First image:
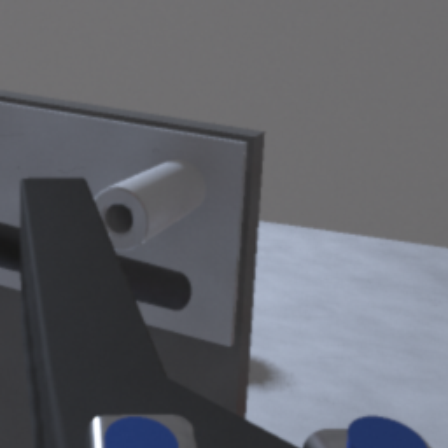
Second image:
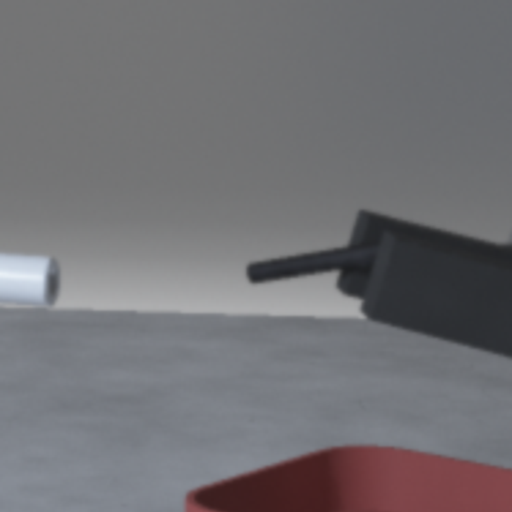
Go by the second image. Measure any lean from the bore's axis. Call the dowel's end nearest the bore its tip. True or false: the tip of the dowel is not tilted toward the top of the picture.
True
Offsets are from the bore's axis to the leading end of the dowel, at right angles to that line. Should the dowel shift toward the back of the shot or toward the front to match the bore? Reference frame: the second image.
Toward the front
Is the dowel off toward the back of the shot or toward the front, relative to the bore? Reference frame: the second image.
Toward the back
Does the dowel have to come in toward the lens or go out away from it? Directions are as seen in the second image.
in
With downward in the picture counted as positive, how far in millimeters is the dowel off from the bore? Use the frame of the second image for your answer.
-5 mm
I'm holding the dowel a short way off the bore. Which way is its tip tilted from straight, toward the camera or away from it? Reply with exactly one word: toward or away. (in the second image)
away
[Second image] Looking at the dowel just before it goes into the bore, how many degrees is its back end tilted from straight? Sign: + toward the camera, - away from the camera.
+31.1°
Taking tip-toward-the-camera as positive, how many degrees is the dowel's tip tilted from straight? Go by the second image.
-31.1 degrees
